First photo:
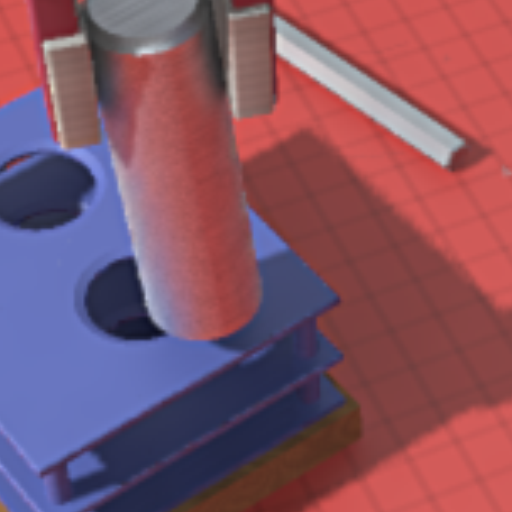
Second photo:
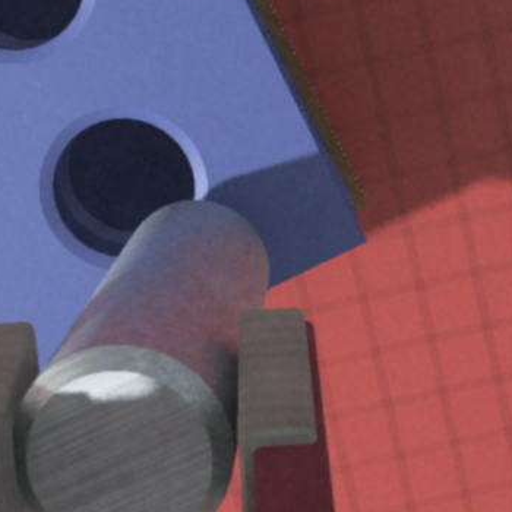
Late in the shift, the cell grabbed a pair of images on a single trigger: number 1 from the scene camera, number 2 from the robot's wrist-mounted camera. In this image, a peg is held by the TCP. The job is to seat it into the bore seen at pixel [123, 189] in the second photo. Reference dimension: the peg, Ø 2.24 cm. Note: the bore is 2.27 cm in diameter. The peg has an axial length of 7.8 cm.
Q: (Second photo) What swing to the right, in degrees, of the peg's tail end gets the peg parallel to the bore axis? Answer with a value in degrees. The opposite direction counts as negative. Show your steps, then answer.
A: Tip at (197, 268)
50 mm back along its center line: (156, 369)
If it were straight, that would be at (180, 374)
The difference has a component of 23.9 px to the left
At about 8.46 px/mm, that's 23.9 / 8.46 = 2.8 mm
Its tail end leans asin(2.8 / 50) = 3° that way, so its tip points to the right
So: 3
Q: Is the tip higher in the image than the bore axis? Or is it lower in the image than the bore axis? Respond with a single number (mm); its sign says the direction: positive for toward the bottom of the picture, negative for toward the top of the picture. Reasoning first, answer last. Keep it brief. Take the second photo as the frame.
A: Tip at (197, 268), bore at (123, 189)
Gap along the axis ≈ 7.0 mm
Pushed straight in, it lands at (199, 256)
Its miss has a component of 67.5 px toward the bottom of the picture
Scale that way ≈ 6.13 px/mm
Offset = 67.5 / 6.13 = 11.0 mm
So: 11.0
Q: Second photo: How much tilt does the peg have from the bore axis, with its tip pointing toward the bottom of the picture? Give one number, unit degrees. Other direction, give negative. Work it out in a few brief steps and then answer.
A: Tip at (197, 268)
50 mm back along its center line: (156, 369)
If it were straight, that would be at (180, 374)
The difference has a component of 4.3 px toward the top of the picture
At about 8.04 px/mm, that's 4.3 / 8.04 = 0.5 mm
Its tail end leans asin(0.5 / 50) = 1° that way, so its tip points toward the bottom of the picture
So: 1
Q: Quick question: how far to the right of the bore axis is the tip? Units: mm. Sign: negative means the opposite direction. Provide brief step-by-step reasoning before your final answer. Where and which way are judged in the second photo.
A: Tip at (197, 268), bore at (123, 189)
Gap along the axis ≈ 7.0 mm
Pushed straight in, it lands at (199, 256)
Its miss has a component of 74.7 px to the right
Scale that way ≈ 6.3 px/mm
Offset = 74.7 / 6.3 = 11.9 mm
So: 11.9
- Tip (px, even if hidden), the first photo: (205, 302)
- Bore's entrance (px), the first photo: (141, 293)
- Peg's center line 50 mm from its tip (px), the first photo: (167, 119)
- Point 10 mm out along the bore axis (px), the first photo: (136, 260)
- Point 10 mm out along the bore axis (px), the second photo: (117, 202)
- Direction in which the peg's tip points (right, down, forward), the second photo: [0.03, -0.20, 0.98]
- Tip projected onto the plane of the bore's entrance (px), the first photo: (208, 325)
